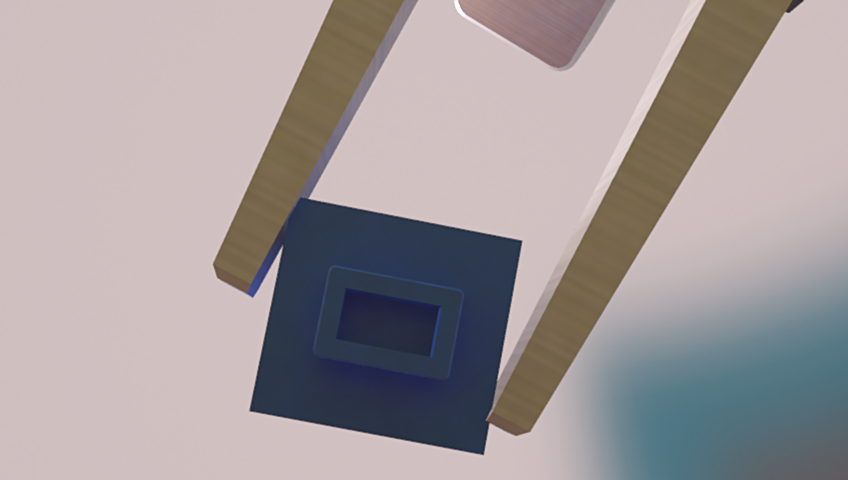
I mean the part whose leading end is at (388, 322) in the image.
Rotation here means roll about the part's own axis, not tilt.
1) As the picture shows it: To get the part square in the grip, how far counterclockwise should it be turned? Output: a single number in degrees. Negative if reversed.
-17

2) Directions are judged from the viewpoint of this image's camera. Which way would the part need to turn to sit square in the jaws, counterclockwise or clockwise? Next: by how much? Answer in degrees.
17 deg clockwise

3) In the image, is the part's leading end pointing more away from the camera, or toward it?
Toward

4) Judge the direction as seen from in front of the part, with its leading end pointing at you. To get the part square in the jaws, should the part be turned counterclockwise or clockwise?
Clockwise

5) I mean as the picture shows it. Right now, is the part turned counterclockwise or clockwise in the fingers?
Counterclockwise
